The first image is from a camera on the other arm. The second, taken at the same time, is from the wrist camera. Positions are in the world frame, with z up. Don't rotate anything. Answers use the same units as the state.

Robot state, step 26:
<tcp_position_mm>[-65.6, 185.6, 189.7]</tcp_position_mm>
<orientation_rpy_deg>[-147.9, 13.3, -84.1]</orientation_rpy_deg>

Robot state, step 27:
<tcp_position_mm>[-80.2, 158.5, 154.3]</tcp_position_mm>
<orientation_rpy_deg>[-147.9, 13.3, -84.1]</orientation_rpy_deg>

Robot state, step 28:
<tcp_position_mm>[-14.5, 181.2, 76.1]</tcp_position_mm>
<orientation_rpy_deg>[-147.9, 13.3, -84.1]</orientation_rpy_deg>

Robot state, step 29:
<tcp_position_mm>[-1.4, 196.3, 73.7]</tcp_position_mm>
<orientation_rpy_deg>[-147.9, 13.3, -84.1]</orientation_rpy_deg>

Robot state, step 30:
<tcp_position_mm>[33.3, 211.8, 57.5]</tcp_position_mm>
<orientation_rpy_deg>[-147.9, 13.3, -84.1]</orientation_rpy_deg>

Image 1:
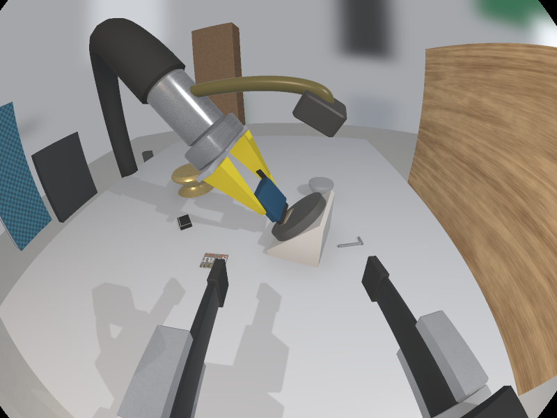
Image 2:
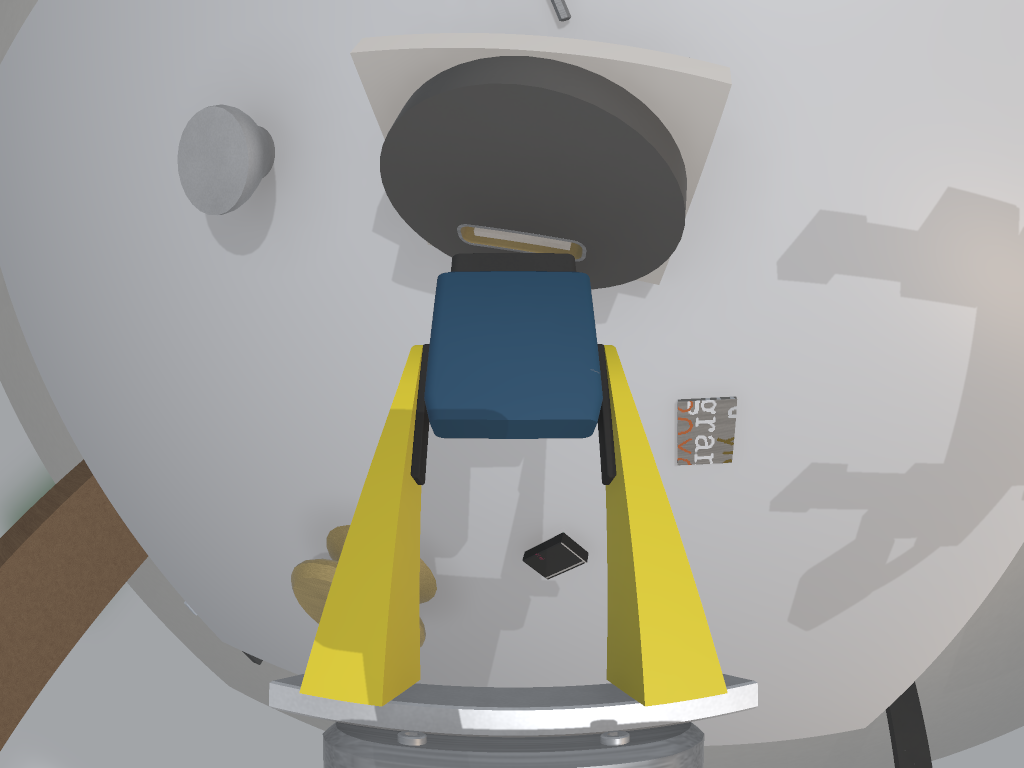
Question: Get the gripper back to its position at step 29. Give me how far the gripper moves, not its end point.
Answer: [-34.7, -15.5, 16.2]
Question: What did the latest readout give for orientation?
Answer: [-147.9, 13.3, -84.1]
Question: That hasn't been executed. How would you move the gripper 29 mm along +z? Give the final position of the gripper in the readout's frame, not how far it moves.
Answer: [33.3, 211.8, 86.5]
